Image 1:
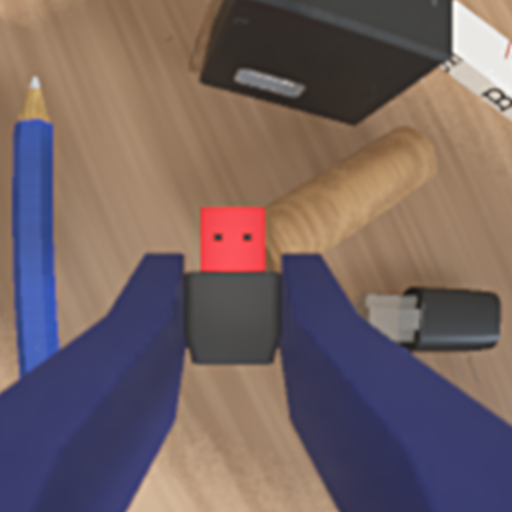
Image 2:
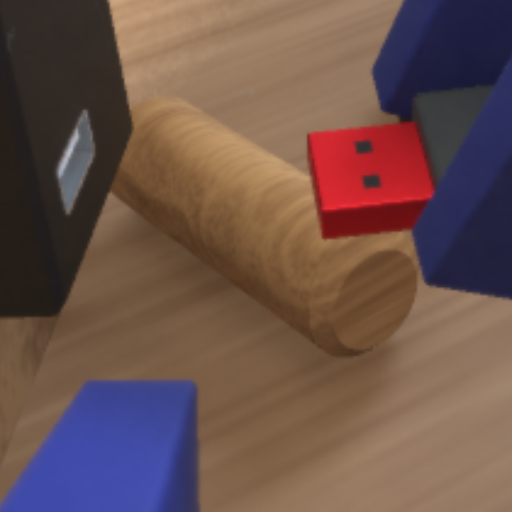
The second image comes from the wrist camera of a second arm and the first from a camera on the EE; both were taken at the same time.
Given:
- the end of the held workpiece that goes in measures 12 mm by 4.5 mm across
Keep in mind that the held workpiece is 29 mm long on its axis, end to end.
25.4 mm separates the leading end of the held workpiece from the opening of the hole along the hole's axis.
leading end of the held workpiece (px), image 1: (232, 207)
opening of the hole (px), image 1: (269, 83)
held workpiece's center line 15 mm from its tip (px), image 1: (232, 287)
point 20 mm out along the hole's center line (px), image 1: (251, 179)
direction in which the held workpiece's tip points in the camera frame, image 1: [0.00, -0.97, 0.22]
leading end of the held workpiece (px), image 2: (314, 185)
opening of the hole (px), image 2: (76, 160)
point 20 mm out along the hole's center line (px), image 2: (261, 150)
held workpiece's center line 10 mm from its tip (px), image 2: (407, 175)
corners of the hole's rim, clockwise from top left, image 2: (85, 111), (93, 150), (66, 212), (57, 171)
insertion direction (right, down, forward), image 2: [-0.99, 0.06, 0.10]
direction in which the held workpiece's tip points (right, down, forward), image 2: [-0.99, 0.10, -0.12]
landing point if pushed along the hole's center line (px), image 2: (78, 197)
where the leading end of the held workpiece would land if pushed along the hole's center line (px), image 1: (256, 87)

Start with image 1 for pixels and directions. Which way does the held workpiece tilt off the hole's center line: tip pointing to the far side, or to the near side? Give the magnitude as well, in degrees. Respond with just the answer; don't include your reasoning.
5.8° to the near side

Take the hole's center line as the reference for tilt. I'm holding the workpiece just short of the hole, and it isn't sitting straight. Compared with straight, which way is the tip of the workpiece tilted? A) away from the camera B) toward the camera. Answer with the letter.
B

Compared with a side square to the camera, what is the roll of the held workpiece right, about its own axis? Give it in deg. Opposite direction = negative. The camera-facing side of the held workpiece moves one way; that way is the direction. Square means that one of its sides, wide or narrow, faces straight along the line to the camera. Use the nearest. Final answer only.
0.0

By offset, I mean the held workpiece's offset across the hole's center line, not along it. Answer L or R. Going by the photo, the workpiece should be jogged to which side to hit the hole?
R

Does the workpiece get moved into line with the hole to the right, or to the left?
right

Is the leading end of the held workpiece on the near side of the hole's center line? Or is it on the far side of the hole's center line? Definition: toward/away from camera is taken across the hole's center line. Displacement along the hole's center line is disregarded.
far side

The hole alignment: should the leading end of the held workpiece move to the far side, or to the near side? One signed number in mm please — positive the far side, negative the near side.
-3.0

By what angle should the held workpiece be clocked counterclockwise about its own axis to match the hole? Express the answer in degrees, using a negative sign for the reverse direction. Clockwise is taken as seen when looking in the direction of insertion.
-12.6

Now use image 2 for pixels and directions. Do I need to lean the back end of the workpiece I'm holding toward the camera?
Yes.

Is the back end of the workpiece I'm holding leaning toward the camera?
No.
